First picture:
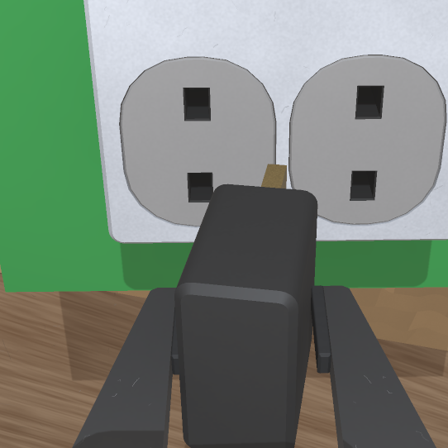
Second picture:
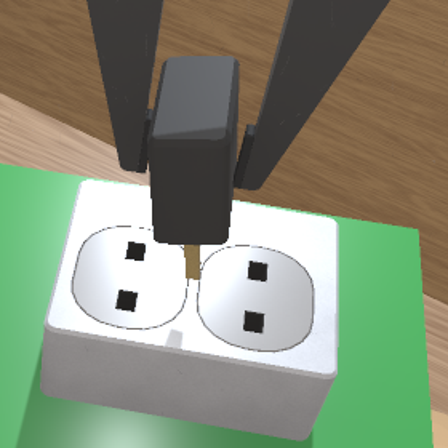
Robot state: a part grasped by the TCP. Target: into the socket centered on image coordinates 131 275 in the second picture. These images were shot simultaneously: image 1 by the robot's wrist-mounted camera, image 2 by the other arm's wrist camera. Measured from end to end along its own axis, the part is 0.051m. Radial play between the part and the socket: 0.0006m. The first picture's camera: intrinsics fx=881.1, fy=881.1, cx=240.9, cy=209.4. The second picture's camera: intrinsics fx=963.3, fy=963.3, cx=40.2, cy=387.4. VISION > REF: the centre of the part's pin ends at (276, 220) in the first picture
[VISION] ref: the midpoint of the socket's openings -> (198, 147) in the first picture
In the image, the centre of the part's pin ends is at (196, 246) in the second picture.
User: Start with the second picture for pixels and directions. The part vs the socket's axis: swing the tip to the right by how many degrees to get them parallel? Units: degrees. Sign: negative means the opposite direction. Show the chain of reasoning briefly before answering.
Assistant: Tip at (196, 246)
50 mm back along its center line: (194, 99)
If it were straight, that would be at (230, 102)
The difference has a component of 35.2 px to the left
At about 4.01 px/mm, that's 35.2 / 4.01 = 8.8 mm
Its back end leans asin(8.8 / 50) = 10° that way, so its tip points to the right
So: -10

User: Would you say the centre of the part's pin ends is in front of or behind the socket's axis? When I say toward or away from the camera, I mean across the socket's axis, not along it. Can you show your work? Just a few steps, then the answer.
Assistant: The second picture: tip at (196, 246), socket at (131, 275)
The first picture: tip at (276, 220), socket at (198, 147)
Let g be the gap along the axis, d the offset away from the second picture's camera, and s the offset to the right in the second picture
s ≈ 17.6 mm
In the second picture it looks 11.1 mm out along the axis: 0.7 g + 0.71 d - 0.03 s = 11.1
In the first picture it looks 14.5 mm out along the axis: 0.47 g - 0.88 d - 0.07 s = 14.5
Solving: g = 22.5 mm, d = -5.8 mm
So: in front

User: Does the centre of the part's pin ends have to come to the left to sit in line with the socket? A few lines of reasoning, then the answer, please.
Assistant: Tip at (196, 246), socket at (131, 275)
Gap along the axis ≈ 22.4 mm
Pushed straight in, it lands at (184, 298)
Its miss has a component of 56.6 px to the right
Scale that way ≈ 3.21 px/mm
Offset = 56.6 / 3.21 = 17.6 mm
So: yes
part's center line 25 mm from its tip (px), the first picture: (259, 290)
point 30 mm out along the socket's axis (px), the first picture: (193, 216)
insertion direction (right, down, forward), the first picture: [-0.01, -0.53, 0.85]
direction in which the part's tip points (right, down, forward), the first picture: [0.17, -0.52, 0.83]
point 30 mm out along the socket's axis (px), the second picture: (143, 203)
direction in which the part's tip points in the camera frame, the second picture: [0.13, 0.63, 0.76]
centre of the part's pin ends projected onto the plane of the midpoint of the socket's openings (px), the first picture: (273, 169)
